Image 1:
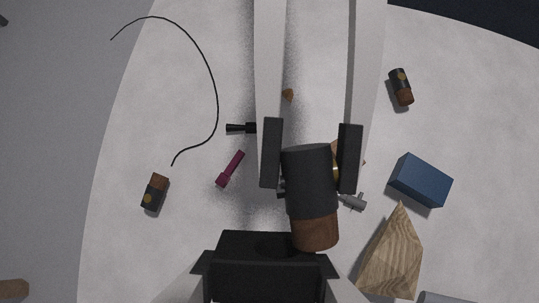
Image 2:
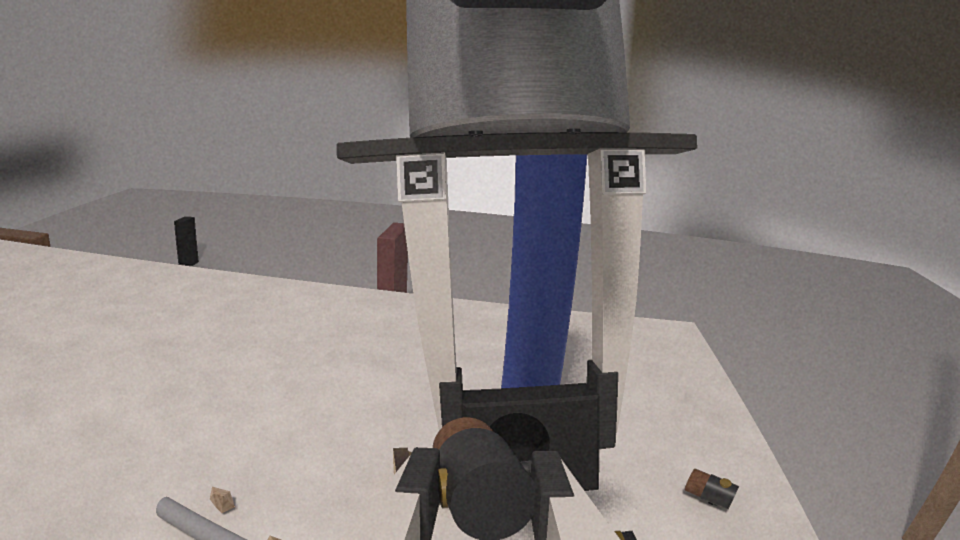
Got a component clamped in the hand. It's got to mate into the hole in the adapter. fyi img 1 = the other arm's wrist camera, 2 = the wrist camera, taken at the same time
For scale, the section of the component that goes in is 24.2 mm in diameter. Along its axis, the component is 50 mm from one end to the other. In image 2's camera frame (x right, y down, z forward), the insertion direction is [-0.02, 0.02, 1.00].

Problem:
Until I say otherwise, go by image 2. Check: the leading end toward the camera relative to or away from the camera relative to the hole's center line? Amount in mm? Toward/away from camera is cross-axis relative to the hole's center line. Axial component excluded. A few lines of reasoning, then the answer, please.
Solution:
Image 2: leading end at (464, 447), hole at (516, 444)
Image 1: leading end at (316, 241), hole at (277, 247)
Let g be the gap along the axis, d the offset away from image 2's camera, and s the offset to the right in image 2
s ≈ -19.3 mm
In image 2 it looks -4.1 mm out along the axis: 0.32 g + 0.94 d + 0.14 s = -4.1
In image 1 it looks 3.4 mm out along the axis: 0.9 g + 0.44 d - 0.06 s = 3.4
Solving: g = 3.9 mm, d = -2.8 mm
Final answer: 2.8 mm toward
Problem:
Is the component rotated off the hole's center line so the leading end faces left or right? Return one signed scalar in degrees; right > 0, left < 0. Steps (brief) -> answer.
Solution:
Leading end at (464, 447)
30 mm back along its center line: (480, 477)
If it were straight, that would be at (463, 477)
The difference has a component of 16.8 px right
At about 3.2 px/mm, that's 16.8 / 3.2 = 5.2 mm
Its rear end leans asin(5.2 / 30) = 10° that way, so its leading end points left
Final answer: -10
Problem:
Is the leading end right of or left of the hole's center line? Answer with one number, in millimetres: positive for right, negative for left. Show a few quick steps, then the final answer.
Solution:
Leading end at (464, 447), hole at (516, 444)
Gap along the axis ≈ 4.0 mm
Pushed straight in, it lands at (464, 444)
Its miss has a component of 51.4 px left
Scale that way ≈ 2.67 px/mm
Offset = 51.4 / 2.67 = 19.3 mm
Final answer: -19.3
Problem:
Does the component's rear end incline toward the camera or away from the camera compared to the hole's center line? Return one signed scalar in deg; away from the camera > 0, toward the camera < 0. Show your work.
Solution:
If it were straight, the component would be seen about 18° from end-on
It's seen about 21° from end-on
Its rear end leans 21 - 18 = 3° away from the camera, so its leading end points toward the camera
Final answer: 3
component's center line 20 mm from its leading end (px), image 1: (312, 205)
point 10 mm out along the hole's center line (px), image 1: (278, 229)
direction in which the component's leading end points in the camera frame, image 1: [0.14, 0.98, 0.11]
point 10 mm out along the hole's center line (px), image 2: (518, 453)
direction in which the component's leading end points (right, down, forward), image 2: [-0.20, 0.01, 0.98]
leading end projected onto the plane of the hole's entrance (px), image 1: (315, 248)
